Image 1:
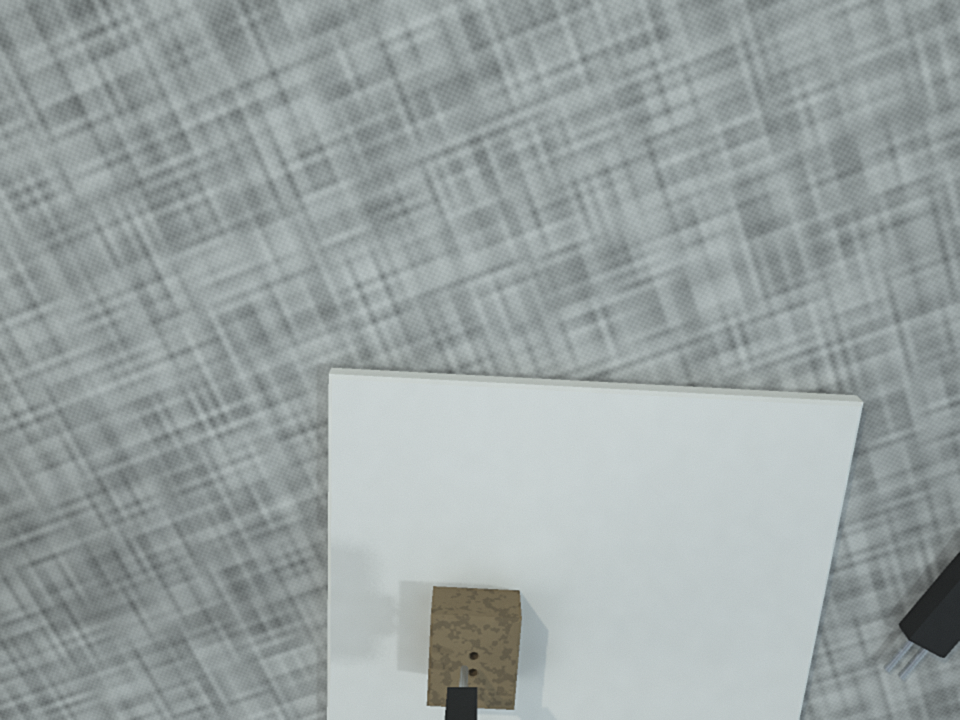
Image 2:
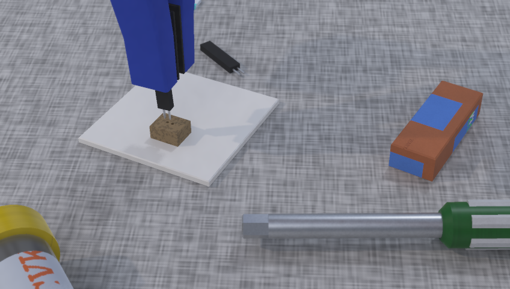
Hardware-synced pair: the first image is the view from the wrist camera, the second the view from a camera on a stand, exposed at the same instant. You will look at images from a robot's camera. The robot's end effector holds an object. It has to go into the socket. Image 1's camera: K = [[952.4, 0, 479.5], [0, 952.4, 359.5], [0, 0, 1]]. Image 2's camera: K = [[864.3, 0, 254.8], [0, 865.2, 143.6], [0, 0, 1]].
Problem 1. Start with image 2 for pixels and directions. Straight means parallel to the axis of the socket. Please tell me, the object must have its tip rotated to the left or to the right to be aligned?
To the left.
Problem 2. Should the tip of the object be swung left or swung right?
It should be swung left.
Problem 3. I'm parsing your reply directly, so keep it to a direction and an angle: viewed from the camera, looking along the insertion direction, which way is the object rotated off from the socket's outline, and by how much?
counterclockwise 4°
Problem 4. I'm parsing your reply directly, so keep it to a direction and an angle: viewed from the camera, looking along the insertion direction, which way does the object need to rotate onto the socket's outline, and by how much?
clockwise 4°
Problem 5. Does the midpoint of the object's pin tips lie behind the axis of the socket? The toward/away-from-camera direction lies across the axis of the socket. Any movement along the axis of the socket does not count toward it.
no
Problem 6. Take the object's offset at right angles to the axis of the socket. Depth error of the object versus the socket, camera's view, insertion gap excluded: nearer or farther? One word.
nearer
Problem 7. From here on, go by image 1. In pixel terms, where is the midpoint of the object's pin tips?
(464, 677)
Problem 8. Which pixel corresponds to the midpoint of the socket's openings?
(473, 665)
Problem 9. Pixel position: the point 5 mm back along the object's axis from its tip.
(463, 702)
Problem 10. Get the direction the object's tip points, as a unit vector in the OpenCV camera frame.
[0.02, -0.29, 0.96]
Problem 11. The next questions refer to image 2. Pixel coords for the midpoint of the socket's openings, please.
(169, 122)
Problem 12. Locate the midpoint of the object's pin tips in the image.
(167, 118)
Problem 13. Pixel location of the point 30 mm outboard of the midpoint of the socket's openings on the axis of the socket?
(164, 65)
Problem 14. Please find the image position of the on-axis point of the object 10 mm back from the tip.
(164, 99)
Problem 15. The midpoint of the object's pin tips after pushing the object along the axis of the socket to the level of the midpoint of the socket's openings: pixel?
(168, 124)
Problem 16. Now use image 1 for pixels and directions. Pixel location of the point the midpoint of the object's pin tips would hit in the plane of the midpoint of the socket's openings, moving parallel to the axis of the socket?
(464, 662)
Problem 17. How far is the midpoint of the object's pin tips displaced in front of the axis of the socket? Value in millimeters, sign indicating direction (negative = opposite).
0.3
